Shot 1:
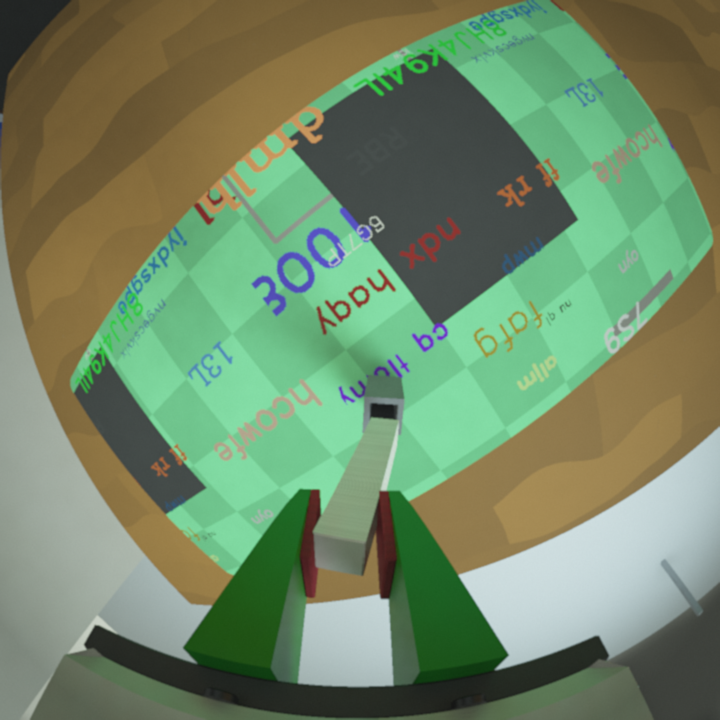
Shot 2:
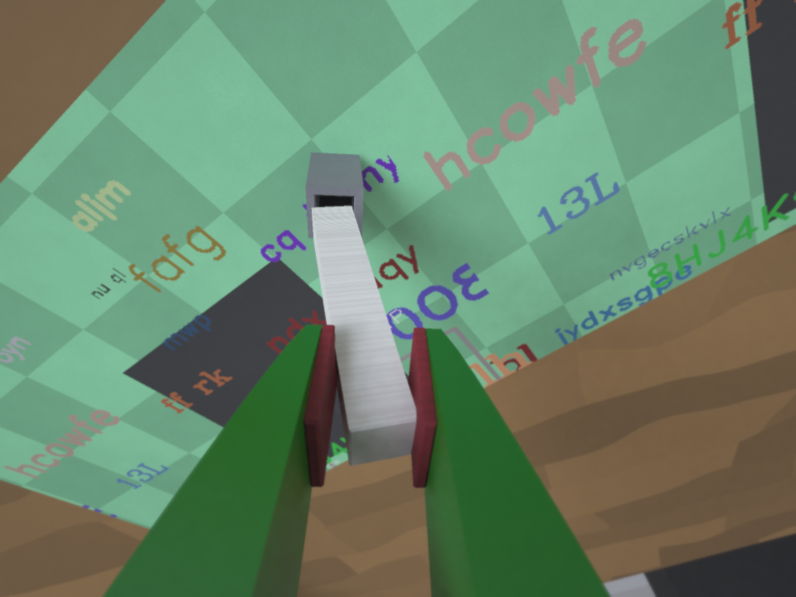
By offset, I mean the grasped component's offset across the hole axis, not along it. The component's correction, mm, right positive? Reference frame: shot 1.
-1 mm
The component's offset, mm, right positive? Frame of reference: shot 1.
1 mm
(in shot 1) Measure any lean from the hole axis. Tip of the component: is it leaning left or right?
Right.
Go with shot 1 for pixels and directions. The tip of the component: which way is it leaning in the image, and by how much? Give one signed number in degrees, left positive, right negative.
-7°
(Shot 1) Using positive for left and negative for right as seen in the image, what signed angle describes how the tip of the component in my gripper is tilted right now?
-7°
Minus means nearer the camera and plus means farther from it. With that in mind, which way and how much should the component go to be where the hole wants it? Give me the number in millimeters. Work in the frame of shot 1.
-2 mm
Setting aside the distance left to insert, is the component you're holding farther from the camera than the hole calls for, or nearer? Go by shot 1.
Farther
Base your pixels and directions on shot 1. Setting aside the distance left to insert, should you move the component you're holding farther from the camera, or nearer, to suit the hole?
Nearer
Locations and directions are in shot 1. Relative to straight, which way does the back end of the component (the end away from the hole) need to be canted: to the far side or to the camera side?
Far side
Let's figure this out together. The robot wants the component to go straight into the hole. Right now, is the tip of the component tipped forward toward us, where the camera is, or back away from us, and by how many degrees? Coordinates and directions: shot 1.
Back away from us, 4 degrees.
